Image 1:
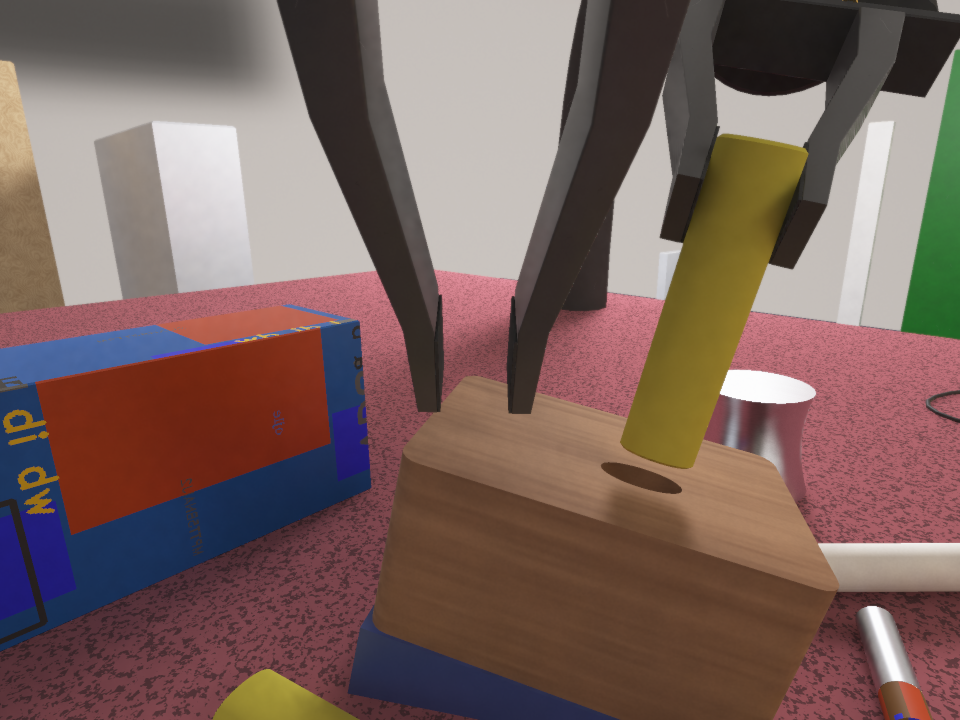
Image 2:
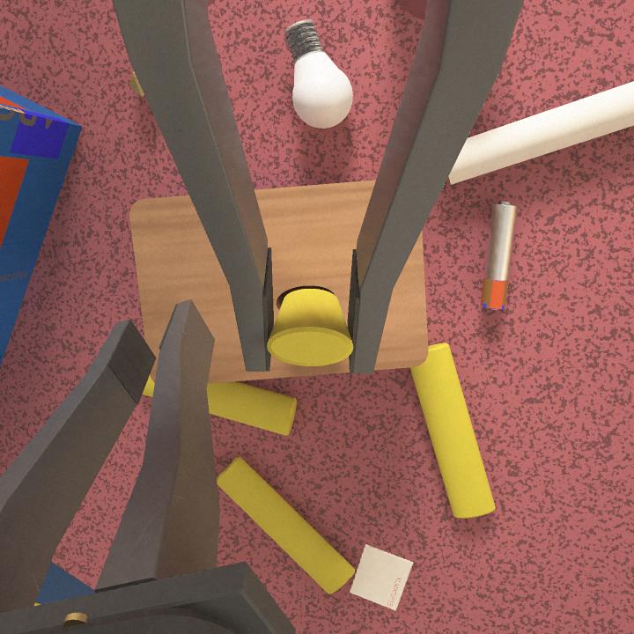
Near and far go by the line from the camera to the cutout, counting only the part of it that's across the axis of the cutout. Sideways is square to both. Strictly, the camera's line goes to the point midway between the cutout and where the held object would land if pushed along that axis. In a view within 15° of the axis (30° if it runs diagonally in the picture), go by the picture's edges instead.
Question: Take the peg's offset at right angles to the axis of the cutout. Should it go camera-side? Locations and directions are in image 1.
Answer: Yes.
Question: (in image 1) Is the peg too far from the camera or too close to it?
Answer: Too far from the camera, by 1.2 mm.
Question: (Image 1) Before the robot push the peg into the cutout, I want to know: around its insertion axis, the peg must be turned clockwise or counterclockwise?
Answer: Counterclockwise
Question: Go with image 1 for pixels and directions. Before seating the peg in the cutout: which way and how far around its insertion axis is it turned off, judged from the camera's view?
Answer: clockwise 6°
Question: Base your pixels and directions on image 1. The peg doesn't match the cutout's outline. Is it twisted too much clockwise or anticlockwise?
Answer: clockwise
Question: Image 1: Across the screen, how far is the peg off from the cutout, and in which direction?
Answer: 1.7 mm to the right
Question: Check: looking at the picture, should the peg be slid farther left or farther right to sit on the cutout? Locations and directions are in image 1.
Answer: Farther left
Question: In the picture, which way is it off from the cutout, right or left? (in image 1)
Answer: right
